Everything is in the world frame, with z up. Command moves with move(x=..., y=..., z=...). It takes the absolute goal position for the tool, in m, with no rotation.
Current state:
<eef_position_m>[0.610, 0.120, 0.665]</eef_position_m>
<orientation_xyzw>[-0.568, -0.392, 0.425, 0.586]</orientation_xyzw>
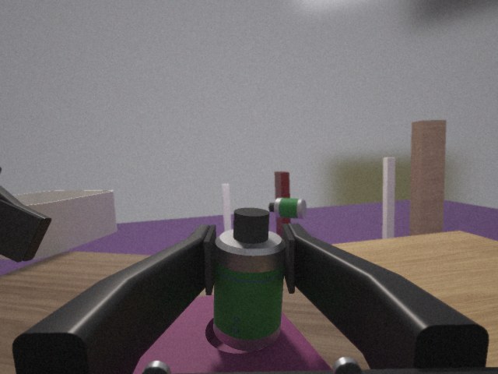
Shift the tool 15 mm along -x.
move(x=0.595, y=0.120, z=0.665)

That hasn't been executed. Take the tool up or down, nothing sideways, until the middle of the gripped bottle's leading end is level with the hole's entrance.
move(x=0.610, y=0.120, z=0.664)
